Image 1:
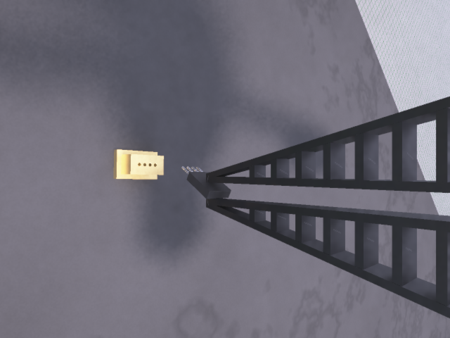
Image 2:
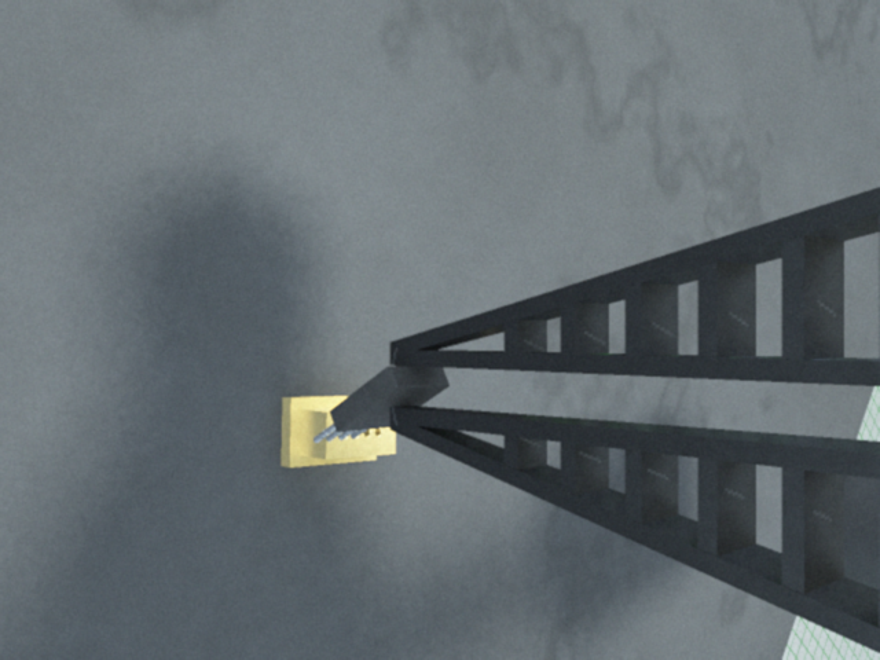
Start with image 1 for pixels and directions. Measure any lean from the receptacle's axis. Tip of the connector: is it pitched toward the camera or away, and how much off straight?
Away, 3°
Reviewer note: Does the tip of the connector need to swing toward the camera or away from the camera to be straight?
The tip needs to swing 3° toward the camera.
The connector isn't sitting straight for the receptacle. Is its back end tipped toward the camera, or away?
Toward
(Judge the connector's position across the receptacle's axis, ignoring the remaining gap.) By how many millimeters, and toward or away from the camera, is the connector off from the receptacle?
14.2 mm away from the camera.
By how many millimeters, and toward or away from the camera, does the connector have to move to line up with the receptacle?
14.2 mm toward the camera.
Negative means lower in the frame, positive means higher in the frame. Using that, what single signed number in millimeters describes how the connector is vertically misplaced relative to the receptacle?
-1.3 mm
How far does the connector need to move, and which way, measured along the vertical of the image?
1.3 mm toward the top
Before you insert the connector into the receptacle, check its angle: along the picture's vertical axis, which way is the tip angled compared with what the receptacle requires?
Up
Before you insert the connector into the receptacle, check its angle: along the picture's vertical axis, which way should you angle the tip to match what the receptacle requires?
Down
